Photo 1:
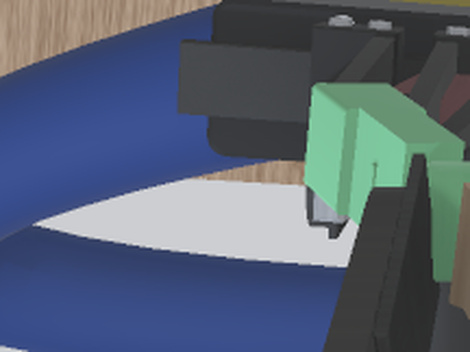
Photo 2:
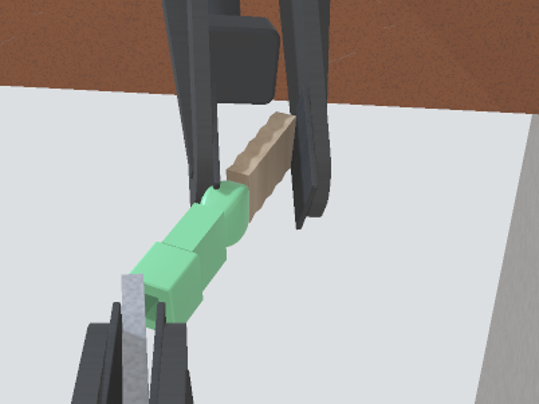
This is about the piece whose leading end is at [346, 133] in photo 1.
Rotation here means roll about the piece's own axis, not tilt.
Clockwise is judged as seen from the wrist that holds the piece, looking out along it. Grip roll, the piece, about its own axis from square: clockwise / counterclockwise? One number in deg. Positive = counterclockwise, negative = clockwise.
-10

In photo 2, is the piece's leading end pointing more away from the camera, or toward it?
toward

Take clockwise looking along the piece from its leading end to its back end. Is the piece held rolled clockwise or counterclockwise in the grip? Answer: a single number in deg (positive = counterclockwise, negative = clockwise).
+10

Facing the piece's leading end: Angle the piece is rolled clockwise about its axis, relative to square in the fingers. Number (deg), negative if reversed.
-10
